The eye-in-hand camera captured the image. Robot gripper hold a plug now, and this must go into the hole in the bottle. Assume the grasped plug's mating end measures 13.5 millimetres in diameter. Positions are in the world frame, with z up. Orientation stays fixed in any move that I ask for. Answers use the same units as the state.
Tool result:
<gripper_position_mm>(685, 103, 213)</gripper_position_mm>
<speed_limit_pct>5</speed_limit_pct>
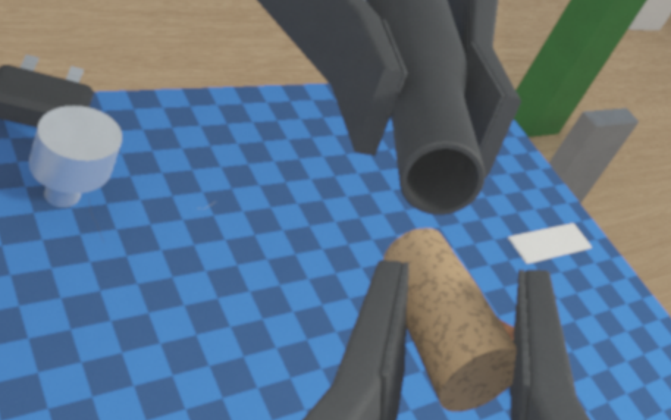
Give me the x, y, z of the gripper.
(685, 103, 213)
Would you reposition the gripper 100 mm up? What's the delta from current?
(0, 0, 100)
